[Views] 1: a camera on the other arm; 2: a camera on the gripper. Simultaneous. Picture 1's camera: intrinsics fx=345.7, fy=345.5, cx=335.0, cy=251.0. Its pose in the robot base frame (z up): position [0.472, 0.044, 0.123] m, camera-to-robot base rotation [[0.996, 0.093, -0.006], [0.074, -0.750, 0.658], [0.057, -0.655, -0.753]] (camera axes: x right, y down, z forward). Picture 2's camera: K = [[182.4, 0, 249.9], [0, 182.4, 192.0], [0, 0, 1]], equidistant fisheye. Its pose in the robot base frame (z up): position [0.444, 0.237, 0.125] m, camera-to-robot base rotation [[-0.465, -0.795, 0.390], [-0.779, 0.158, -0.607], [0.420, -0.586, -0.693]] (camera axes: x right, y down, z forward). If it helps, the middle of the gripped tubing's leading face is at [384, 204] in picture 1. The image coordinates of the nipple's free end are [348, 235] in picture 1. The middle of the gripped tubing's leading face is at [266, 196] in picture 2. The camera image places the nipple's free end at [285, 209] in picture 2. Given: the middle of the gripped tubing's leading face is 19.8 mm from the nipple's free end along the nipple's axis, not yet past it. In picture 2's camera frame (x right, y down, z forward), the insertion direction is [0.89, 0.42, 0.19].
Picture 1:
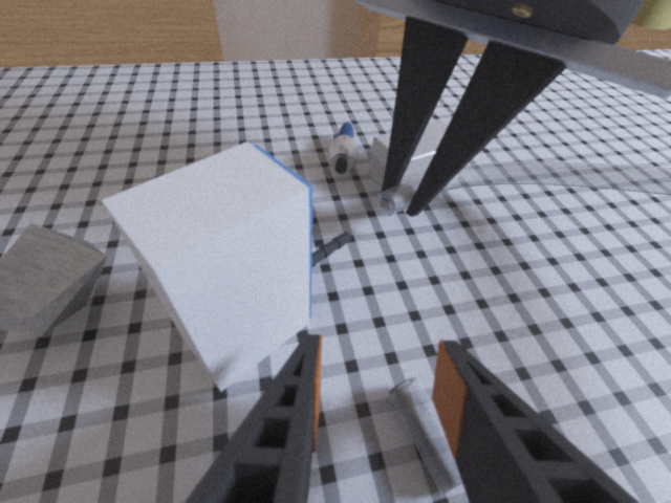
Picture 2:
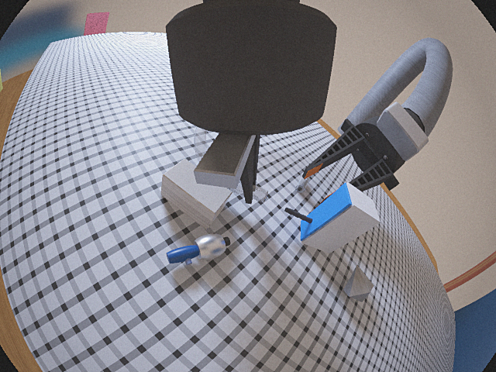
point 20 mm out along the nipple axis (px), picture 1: [384, 211]
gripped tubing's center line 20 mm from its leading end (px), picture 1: [415, 190]
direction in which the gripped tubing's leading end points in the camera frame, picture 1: [-0.72, 0.37, -0.59]
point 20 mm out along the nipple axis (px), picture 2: [263, 198]
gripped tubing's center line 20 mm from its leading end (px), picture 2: [240, 187]
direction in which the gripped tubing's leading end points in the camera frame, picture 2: [0.94, 0.33, 0.06]
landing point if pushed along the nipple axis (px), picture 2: [288, 207]
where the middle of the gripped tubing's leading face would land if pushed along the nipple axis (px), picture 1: [348, 228]
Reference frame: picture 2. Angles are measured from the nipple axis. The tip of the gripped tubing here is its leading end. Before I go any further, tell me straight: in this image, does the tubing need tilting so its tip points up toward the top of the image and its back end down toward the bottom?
No
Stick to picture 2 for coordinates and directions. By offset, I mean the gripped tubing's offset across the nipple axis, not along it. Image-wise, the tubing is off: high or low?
High
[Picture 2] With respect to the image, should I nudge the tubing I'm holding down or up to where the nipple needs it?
down
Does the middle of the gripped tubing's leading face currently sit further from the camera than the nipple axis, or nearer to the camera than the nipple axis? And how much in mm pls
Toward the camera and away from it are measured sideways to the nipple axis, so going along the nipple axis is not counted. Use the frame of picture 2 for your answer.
nearer, 2.9 mm
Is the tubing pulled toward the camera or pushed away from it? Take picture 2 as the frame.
pulled
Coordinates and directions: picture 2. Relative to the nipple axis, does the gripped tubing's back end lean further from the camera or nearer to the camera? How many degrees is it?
further, 7 degrees
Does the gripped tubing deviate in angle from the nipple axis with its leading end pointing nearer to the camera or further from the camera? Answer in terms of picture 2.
nearer
